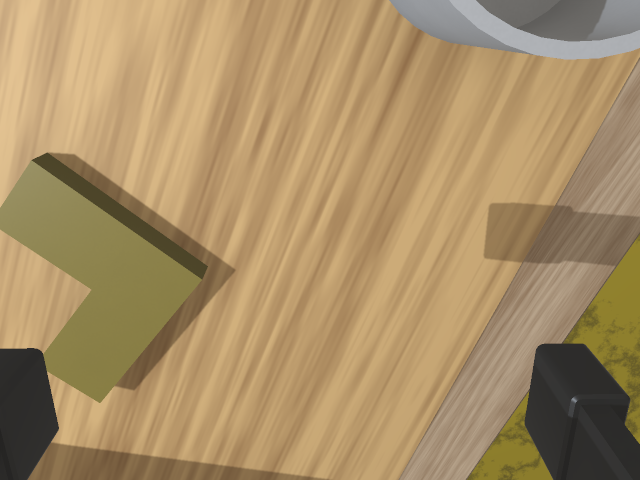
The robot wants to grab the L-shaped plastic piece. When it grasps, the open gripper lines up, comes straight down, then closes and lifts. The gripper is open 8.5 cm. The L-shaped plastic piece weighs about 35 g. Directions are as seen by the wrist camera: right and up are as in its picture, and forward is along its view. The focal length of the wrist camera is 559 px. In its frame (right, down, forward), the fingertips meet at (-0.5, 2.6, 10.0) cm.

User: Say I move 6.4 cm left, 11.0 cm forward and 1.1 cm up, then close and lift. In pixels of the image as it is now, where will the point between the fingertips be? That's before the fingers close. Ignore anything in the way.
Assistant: (136, 281)

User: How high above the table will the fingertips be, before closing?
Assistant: 0.6 cm

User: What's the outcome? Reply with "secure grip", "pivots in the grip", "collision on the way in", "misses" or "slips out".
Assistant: secure grip
